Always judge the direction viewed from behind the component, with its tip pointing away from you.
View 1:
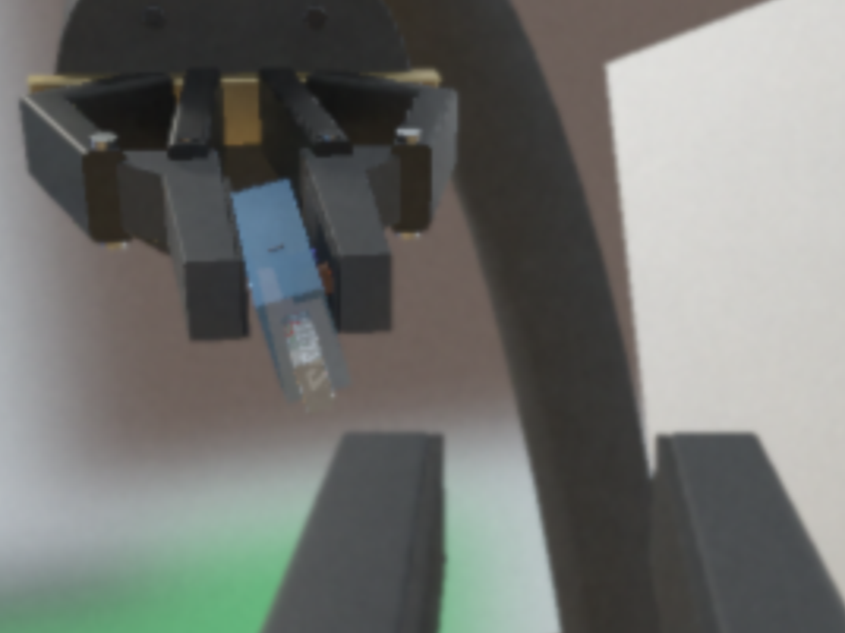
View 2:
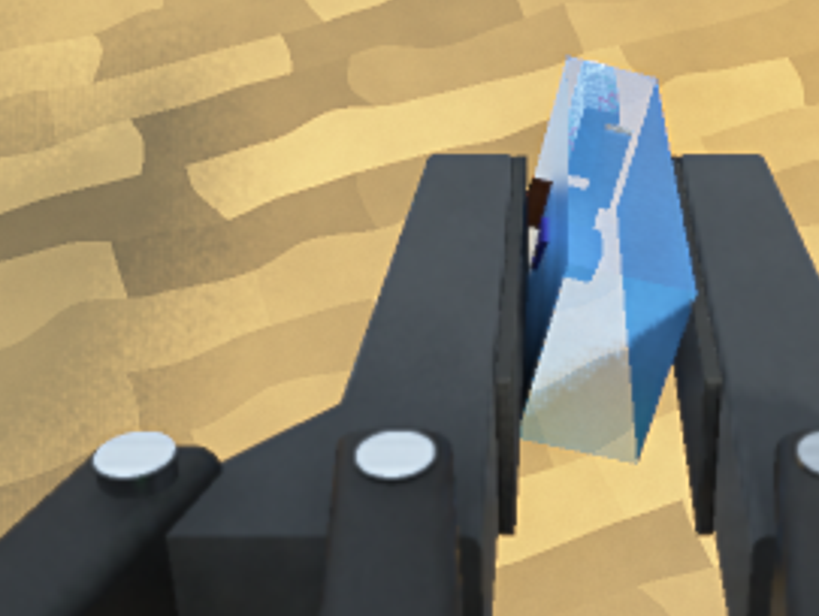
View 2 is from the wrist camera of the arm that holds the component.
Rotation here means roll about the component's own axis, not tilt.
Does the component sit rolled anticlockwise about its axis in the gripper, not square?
no

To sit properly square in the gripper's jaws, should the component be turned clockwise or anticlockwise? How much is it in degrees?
anticlockwise, 15°
